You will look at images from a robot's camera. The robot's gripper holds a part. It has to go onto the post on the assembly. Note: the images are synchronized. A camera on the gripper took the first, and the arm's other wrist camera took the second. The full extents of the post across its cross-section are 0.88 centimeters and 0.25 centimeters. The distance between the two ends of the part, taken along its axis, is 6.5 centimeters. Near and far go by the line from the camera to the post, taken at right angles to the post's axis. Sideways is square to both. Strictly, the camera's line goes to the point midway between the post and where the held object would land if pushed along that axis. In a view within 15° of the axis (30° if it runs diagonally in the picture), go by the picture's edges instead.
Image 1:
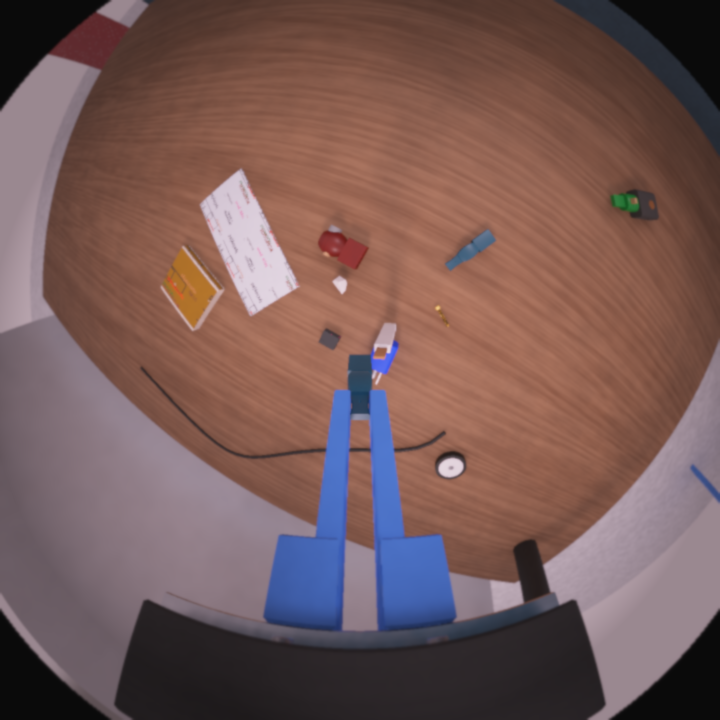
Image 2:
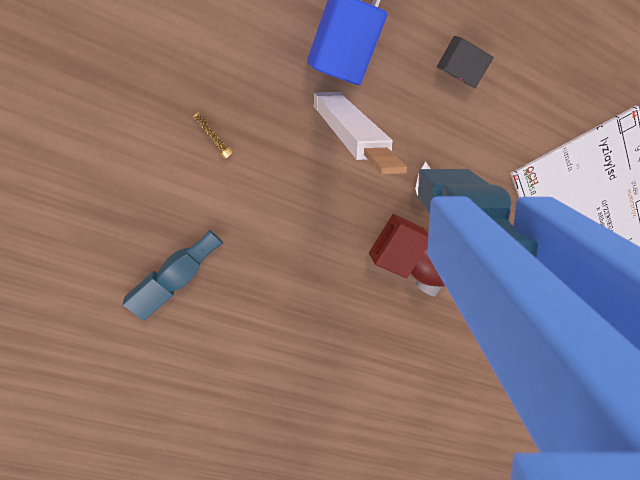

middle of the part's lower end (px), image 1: (359, 360)
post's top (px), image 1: (378, 357)
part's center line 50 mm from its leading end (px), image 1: (359, 400)
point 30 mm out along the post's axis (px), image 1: (373, 372)
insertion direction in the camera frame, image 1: [0.18, -0.32, 0.93]
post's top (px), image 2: (394, 171)
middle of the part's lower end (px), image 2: (443, 183)
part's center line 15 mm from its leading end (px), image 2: (454, 194)
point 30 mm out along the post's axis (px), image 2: (427, 205)
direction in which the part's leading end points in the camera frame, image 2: [0.00, -0.31, 0.95]
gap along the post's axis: 11.3 mm
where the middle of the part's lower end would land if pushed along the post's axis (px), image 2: (430, 172)
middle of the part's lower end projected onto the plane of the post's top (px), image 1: (362, 355)
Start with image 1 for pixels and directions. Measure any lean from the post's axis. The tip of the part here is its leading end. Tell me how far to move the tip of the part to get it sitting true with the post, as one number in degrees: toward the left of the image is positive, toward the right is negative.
-12°
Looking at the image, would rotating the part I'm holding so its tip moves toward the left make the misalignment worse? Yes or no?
Yes
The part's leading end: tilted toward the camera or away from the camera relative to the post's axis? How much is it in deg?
toward, 4°
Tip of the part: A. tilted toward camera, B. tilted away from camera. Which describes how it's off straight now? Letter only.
A
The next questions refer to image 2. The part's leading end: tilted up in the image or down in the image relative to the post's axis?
down
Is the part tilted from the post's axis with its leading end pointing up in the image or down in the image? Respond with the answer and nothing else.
down
